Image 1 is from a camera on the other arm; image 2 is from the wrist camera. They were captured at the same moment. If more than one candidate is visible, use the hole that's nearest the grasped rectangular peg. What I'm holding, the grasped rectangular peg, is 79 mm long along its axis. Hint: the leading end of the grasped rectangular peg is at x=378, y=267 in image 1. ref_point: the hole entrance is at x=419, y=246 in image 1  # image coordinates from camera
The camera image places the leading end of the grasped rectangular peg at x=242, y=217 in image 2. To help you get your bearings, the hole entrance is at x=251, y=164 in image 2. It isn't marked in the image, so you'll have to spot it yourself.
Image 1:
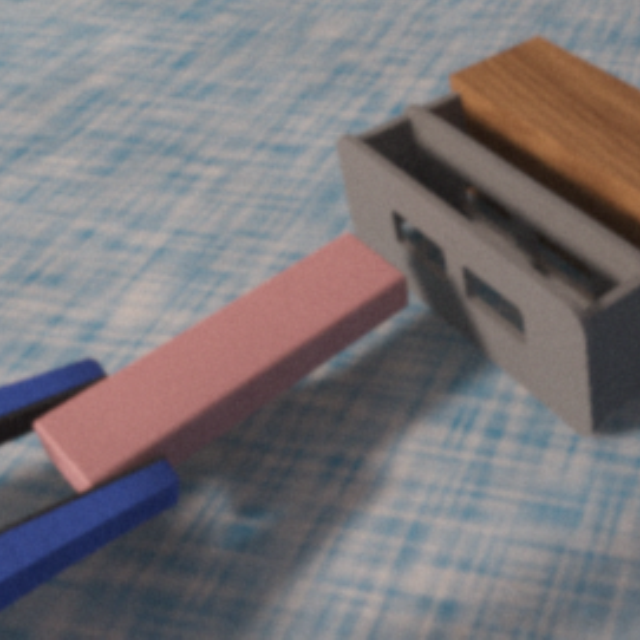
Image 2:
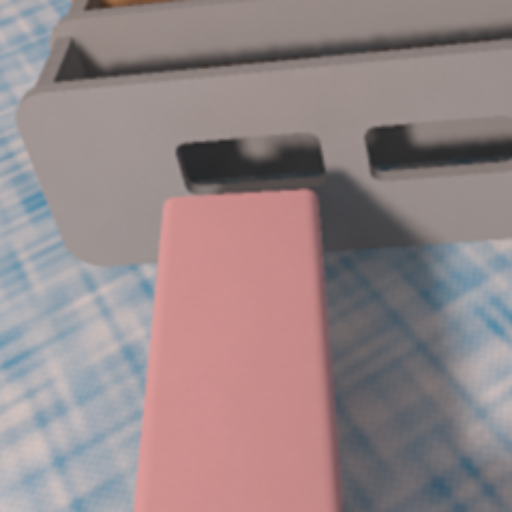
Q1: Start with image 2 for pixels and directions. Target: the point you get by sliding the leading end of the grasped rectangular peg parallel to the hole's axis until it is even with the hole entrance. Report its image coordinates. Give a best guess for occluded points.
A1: x=250, y=164

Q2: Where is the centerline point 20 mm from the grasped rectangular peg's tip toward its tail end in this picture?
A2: x=241, y=321

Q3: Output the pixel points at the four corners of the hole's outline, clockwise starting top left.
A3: x=172, y=143, x=318, y=131, x=328, y=185, x=188, y=196

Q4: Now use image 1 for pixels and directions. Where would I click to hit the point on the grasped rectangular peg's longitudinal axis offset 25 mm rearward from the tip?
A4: x=293, y=323

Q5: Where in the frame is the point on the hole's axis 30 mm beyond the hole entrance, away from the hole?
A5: x=314, y=303

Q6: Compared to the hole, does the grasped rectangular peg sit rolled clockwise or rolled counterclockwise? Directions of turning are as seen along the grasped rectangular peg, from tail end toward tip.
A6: clockwise

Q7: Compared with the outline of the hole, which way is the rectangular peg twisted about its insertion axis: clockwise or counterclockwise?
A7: It's twisted clockwise.

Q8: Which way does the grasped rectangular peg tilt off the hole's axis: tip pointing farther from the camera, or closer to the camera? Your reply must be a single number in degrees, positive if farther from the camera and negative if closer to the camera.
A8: 4

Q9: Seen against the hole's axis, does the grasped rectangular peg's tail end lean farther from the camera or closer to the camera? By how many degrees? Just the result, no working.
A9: 4° closer

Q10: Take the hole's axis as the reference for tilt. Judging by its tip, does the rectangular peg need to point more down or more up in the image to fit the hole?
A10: down

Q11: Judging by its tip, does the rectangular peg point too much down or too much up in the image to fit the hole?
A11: up

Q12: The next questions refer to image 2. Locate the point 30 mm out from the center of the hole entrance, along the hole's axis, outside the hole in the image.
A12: x=230, y=310

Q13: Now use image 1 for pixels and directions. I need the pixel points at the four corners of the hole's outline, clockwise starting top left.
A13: x=390, y=207, x=444, y=249, x=449, y=285, x=397, y=242

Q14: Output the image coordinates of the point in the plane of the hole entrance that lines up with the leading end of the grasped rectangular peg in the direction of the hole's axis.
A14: x=419, y=245
